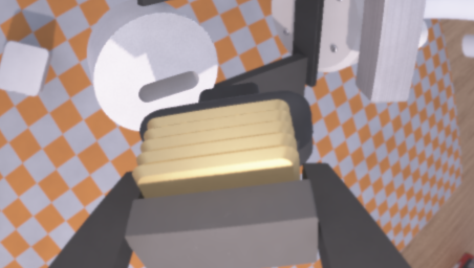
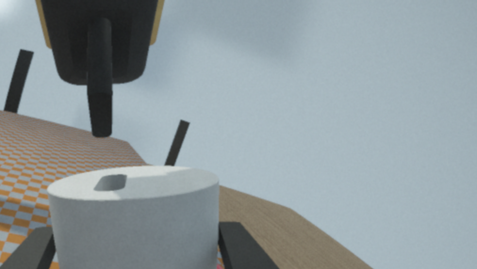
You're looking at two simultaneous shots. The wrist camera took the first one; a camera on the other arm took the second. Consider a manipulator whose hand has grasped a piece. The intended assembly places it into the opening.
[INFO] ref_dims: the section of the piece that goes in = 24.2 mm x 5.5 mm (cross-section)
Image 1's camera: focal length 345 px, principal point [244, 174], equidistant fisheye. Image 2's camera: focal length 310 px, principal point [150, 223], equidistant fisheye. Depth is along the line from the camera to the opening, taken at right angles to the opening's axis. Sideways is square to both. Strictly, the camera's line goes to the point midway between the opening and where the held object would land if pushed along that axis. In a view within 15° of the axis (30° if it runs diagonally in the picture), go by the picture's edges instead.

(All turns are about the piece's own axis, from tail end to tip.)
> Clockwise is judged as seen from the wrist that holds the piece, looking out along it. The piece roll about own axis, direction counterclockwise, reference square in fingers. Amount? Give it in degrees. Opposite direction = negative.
7
